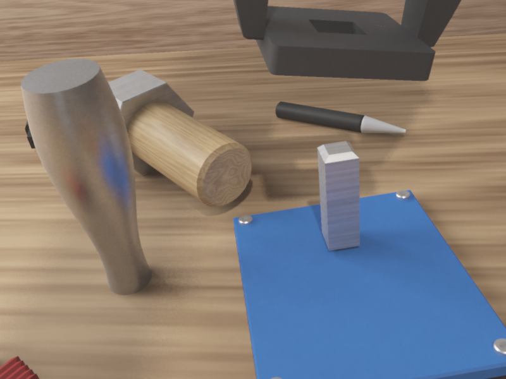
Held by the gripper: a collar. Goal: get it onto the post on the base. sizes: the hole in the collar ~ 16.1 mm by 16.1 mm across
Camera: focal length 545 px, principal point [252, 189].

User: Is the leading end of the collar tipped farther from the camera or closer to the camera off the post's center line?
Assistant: closer
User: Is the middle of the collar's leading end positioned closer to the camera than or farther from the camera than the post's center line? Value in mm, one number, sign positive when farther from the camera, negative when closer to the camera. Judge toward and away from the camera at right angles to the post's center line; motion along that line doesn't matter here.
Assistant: 6
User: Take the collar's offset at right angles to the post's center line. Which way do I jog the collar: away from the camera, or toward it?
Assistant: toward
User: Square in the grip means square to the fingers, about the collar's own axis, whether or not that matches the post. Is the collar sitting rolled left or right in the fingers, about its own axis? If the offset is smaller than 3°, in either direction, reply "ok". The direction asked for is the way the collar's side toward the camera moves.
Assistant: ok
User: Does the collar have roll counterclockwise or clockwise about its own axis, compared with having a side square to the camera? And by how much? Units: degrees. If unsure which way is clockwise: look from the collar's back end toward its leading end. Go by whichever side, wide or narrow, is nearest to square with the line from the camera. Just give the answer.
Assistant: counterclockwise, 16.4°
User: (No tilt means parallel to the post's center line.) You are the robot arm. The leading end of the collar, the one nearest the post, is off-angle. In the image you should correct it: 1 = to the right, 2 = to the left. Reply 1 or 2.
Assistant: 1
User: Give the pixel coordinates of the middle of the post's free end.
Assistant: [337, 147]
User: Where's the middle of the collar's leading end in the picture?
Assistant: [332, 53]
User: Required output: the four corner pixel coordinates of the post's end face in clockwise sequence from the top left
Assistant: [323, 144], [345, 140], [352, 151], [328, 155]
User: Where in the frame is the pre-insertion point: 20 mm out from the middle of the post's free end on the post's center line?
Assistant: [335, 96]
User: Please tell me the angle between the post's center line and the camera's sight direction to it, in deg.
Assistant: 61.7°
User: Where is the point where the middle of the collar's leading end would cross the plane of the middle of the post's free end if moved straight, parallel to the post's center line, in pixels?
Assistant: [335, 140]
